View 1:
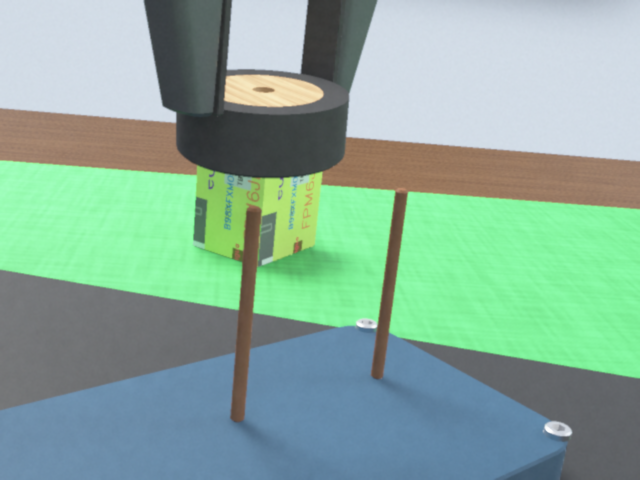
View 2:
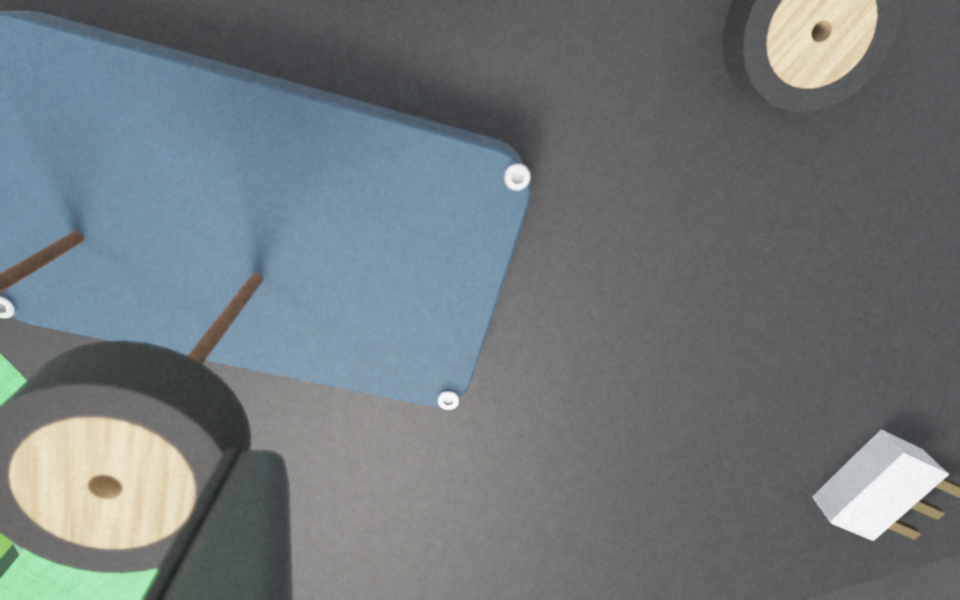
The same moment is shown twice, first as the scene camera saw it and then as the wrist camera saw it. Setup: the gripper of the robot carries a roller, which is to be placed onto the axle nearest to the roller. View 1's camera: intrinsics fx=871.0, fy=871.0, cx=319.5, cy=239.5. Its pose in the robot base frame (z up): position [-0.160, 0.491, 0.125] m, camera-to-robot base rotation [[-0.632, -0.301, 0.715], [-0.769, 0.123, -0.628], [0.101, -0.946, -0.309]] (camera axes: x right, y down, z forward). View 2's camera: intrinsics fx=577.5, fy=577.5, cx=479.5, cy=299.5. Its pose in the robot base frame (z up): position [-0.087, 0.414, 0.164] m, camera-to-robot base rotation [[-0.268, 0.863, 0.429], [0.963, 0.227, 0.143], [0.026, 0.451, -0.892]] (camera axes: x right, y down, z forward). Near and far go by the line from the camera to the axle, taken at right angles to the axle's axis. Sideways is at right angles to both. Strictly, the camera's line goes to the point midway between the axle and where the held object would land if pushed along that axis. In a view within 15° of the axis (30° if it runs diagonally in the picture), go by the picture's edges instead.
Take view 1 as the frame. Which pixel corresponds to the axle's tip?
[254, 207]
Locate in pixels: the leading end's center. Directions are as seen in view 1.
[261, 150]
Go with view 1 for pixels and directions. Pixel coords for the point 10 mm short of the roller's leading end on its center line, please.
[262, 106]
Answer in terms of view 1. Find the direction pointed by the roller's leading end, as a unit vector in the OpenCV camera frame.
[-0.07, 0.91, 0.41]
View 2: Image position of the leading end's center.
[140, 431]
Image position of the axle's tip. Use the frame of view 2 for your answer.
[169, 393]
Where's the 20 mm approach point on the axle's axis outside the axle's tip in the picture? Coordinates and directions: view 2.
[114, 465]
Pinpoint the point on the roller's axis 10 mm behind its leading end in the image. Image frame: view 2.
[115, 470]
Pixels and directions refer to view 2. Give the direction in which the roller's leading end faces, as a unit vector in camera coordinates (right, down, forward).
[-0.13, -0.42, 0.90]
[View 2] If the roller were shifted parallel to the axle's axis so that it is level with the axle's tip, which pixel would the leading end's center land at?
[176, 385]
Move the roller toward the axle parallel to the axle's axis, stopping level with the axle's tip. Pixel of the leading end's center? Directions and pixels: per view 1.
[256, 210]
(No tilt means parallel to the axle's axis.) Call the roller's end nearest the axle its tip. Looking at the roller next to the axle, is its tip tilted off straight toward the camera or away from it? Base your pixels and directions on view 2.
Its tip is tilted off away from the camera.
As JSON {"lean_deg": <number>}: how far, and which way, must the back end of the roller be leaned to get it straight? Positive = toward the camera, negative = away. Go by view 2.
{"lean_deg": -5.5}
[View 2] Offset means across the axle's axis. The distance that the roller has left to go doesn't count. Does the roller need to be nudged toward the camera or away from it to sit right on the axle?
Away from it
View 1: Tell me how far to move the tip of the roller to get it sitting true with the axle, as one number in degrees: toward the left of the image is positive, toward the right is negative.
2.1°
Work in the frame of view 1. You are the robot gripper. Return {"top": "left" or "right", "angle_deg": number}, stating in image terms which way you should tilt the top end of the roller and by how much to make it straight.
{"top": "right", "angle_deg": 2.1}
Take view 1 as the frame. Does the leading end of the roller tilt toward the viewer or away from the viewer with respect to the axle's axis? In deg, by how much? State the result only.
6.0 degrees away
